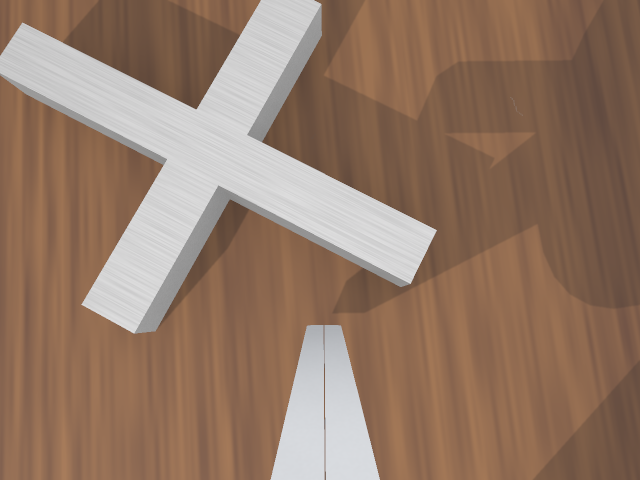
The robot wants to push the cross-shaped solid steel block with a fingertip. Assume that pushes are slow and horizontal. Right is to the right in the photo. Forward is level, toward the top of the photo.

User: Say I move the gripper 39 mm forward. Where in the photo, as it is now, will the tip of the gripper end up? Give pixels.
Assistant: (322, 182)

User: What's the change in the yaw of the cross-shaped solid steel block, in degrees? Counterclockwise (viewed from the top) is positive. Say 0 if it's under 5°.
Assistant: 15
